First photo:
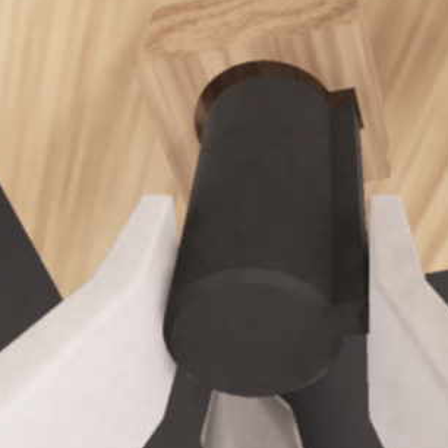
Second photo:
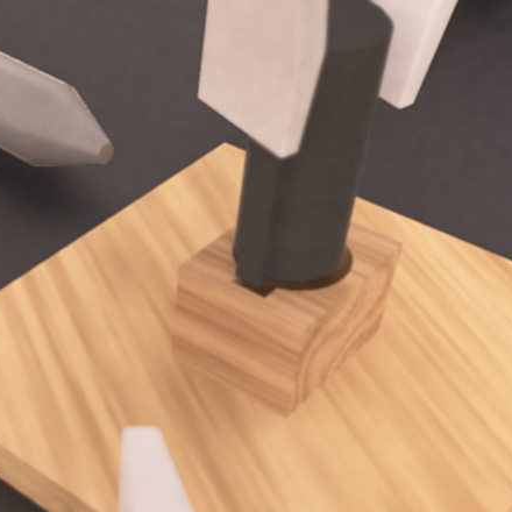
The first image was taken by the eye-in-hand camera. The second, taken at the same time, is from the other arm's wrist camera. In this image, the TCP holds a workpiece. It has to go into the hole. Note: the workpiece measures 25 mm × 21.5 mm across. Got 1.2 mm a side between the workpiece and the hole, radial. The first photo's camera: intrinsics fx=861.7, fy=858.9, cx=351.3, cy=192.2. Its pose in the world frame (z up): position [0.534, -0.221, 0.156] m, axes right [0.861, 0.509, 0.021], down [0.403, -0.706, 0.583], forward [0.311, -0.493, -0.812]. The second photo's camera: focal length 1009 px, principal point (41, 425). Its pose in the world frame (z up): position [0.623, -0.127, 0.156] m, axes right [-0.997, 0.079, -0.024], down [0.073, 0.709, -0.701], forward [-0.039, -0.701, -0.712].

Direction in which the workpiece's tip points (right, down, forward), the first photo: [-0.03, -0.58, 0.81]
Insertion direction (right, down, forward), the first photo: [-0.02, -0.58, 0.81]
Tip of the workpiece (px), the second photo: (287, 252)
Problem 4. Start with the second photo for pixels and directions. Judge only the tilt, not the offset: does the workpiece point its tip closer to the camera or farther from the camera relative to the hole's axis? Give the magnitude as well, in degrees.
0°
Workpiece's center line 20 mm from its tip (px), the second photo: (302, 165)
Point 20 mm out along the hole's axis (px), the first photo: (259, 196)
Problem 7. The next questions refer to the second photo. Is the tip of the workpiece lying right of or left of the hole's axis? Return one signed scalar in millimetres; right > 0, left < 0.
-1
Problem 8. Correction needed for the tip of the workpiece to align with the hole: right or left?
Right
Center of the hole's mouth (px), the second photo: (292, 254)
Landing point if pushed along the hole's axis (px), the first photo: (271, 129)
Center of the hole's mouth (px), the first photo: (267, 125)
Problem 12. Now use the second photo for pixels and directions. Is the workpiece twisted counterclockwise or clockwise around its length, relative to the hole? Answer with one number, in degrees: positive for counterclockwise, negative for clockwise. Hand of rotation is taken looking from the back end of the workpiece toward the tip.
0
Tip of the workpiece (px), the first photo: (271, 130)
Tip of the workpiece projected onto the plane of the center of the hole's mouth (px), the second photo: (286, 253)
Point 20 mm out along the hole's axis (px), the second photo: (308, 166)
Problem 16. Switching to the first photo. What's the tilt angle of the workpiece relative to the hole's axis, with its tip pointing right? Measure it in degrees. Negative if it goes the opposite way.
0
